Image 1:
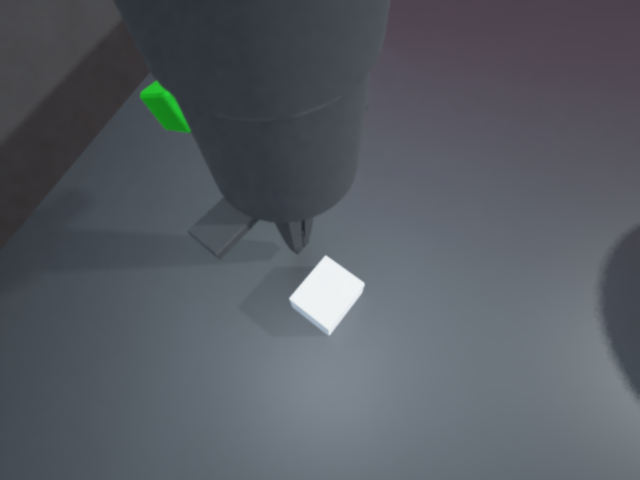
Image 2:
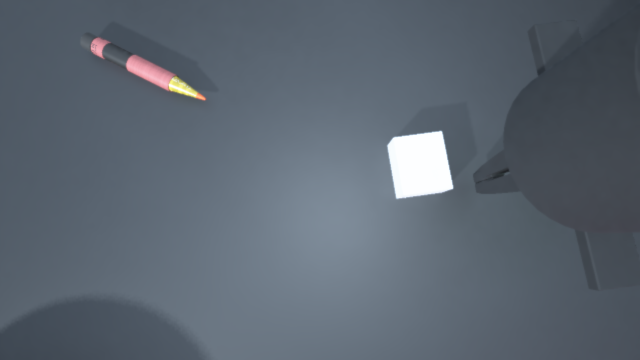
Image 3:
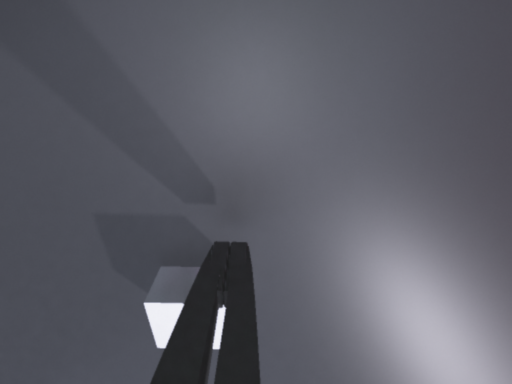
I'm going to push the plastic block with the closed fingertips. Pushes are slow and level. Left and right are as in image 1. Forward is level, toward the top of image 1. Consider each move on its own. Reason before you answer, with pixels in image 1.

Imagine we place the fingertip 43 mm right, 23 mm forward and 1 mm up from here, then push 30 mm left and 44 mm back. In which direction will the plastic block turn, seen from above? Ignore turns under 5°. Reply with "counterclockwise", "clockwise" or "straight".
Center of mass: (327, 295)
Path: (358, 216) to (317, 272)
Looking along the push, its line passes 14 mm right of the center of mass.
Pushing on the right turns it counterclockwise.
Answer: counterclockwise

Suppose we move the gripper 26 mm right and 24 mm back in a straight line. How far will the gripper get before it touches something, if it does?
Path of the gripper's tip: (299, 245) to (337, 276)
Height above the table: 12 mm to 12 mm
After 18 mm, a finger hits the plastic block at (325, 256).
Answer: About 18 mm
